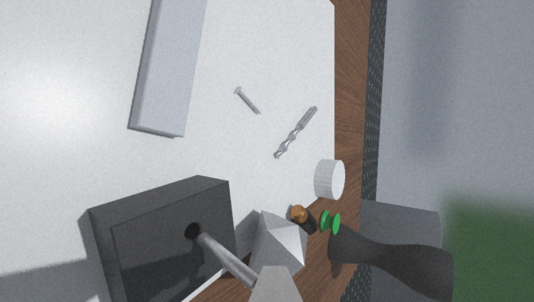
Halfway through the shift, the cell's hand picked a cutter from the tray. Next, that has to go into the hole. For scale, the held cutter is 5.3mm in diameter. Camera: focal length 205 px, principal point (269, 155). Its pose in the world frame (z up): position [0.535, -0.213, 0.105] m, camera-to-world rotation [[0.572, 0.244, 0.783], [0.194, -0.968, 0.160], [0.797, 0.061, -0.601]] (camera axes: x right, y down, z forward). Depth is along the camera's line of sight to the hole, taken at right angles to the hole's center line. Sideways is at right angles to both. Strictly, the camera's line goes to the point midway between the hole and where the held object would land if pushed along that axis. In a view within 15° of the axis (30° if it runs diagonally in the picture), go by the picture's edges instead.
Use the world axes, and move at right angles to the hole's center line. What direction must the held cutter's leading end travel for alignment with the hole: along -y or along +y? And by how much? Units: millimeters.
+y, 2.1 mm
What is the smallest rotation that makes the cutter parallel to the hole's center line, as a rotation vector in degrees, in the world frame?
[-13, -6, 0]
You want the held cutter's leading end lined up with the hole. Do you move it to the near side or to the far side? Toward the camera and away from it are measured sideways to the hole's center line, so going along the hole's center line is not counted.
Near side
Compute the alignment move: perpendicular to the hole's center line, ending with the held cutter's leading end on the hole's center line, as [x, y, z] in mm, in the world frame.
[-3.4, 2.1, 0.0]
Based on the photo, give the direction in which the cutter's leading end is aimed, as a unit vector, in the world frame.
[-0.10, 0.23, -0.97]
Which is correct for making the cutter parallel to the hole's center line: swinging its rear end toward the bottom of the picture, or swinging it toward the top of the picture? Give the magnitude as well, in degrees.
Up, 10°
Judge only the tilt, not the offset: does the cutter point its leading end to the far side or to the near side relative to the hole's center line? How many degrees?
Near side, 11°
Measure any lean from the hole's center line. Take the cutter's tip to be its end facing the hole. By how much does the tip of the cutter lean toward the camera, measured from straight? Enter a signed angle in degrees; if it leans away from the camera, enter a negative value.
11°
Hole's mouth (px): (193, 231)
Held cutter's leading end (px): (201, 237)
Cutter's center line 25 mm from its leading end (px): (241, 272)
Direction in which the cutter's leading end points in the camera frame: [-0.79, -0.30, 0.54]
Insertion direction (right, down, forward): [-0.80, -0.06, 0.60]
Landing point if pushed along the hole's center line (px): (198, 236)
